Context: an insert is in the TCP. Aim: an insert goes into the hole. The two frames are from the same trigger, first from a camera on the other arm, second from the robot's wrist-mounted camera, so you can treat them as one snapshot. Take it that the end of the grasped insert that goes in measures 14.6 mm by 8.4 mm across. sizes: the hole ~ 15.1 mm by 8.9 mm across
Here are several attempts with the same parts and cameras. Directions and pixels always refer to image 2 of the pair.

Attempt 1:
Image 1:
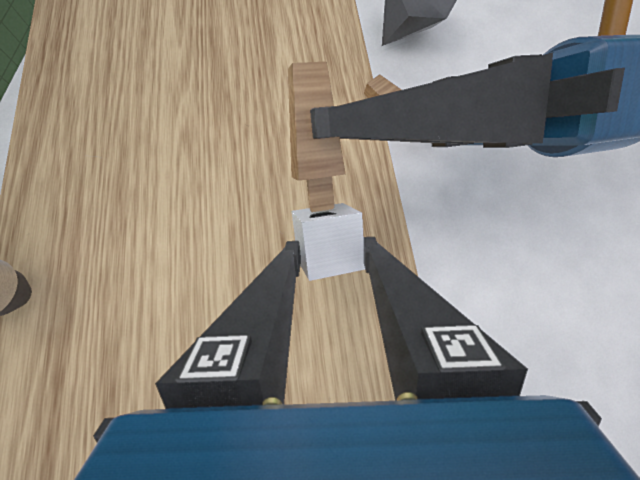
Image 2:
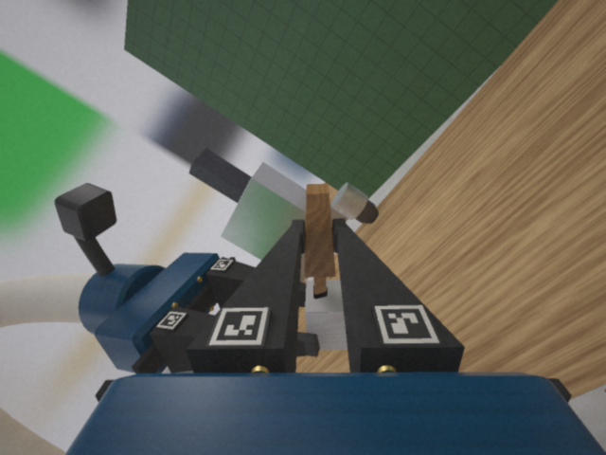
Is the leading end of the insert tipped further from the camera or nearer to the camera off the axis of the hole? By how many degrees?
0.0°
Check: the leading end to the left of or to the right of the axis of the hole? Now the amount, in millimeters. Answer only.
0.0 mm
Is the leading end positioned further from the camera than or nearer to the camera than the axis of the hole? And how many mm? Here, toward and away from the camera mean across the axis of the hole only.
0.0 mm
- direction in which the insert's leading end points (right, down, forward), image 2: [0.05, 0.89, 0.45]

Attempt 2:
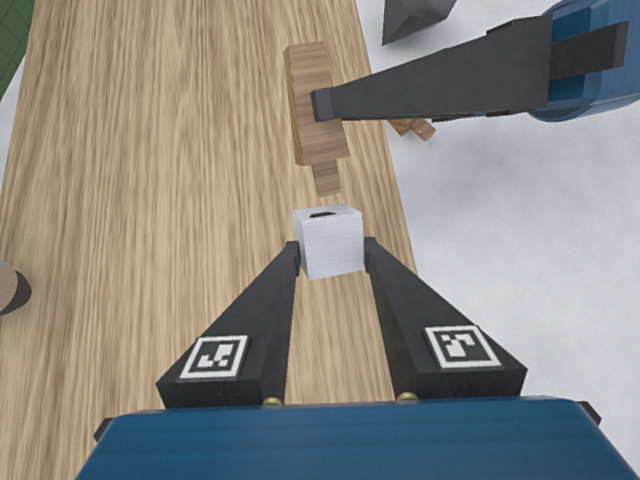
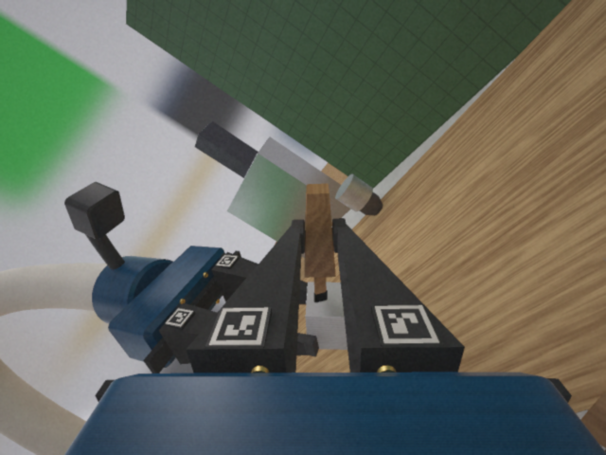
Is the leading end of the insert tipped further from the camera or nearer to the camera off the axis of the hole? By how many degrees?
4.9° nearer
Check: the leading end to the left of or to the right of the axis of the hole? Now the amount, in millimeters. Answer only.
0.3 mm left
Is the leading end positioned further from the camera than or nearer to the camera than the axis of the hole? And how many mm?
4.8 mm nearer
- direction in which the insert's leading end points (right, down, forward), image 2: [0.05, 0.89, 0.45]
